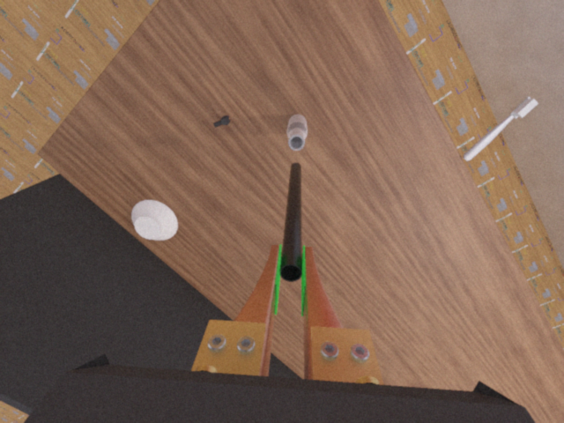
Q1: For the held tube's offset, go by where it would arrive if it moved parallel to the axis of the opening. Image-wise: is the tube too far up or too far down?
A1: Too far down

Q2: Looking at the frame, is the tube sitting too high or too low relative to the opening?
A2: Too low
